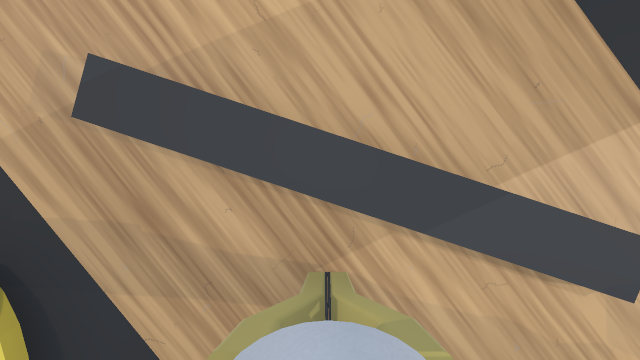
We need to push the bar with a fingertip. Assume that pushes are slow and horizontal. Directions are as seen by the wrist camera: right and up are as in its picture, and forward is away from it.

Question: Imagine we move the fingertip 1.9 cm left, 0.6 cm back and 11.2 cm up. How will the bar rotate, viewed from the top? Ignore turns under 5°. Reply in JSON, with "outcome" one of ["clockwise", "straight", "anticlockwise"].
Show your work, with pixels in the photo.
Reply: The push goes from (327, 294) to (287, 56).
In the photo, it goes mostly up.
The center of mass is at (359, 177).
The push's line passes left of the center of mass.
Pushing up, left of the center of mass, turns it clockwise.
Answer: {"outcome": "clockwise"}

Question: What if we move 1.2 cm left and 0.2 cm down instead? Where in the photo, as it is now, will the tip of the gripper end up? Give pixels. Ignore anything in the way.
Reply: (302, 297)
